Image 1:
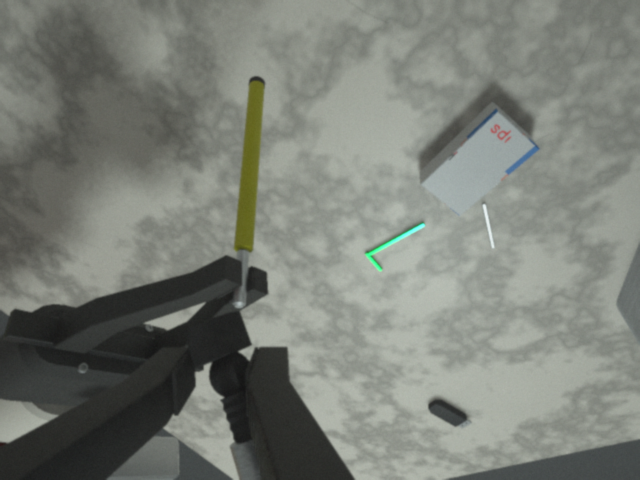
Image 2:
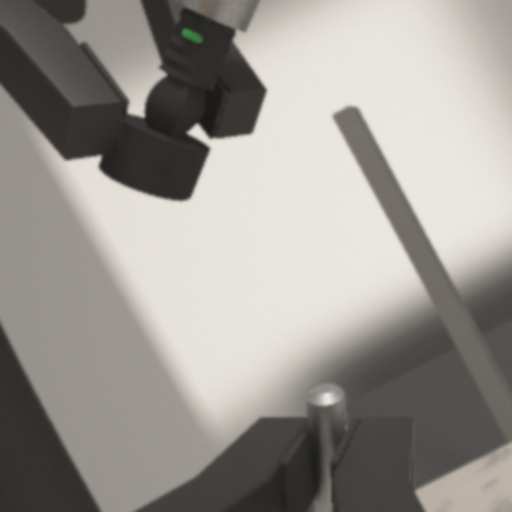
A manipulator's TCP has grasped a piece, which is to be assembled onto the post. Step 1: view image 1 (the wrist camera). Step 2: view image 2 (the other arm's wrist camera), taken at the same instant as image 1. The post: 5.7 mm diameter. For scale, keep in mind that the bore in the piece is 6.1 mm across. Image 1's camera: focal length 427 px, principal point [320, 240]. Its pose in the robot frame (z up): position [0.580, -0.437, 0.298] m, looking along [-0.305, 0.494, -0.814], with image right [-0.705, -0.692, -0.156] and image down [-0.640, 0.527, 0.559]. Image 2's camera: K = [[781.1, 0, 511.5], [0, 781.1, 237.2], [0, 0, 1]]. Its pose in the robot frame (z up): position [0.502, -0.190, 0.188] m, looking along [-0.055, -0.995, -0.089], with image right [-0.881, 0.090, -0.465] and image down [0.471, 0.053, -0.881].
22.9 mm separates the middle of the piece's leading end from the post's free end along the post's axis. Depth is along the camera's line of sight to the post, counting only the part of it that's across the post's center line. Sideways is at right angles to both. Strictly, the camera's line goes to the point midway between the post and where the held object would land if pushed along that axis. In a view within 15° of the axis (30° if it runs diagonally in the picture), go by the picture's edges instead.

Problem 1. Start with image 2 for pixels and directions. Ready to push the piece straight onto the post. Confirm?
Not yet. Swing the piece's rear end 26° left, pivoting on its leading end. Move the piece 0.0242 m right and 0.0496 m closer to the camera. Then push it straight on.

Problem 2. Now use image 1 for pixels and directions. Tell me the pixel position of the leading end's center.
[212, 321]

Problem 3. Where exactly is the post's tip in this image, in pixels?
[238, 306]

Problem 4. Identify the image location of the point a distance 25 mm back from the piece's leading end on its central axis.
[241, 406]

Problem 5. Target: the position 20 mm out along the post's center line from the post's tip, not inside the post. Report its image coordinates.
[234, 353]

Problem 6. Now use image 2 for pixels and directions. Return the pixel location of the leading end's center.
[145, 183]

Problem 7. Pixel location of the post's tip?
[324, 388]

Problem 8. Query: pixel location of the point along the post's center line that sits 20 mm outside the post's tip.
[315, 261]

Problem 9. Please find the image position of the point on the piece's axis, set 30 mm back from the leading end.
[204, 33]

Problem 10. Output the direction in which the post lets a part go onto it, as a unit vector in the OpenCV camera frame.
[0.00, 0.96, 0.29]

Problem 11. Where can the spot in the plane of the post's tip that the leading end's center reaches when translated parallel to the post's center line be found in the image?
[161, 298]

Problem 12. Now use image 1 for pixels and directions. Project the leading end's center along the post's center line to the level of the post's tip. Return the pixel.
[220, 250]

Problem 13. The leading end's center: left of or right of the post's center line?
left

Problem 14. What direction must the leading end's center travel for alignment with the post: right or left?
right
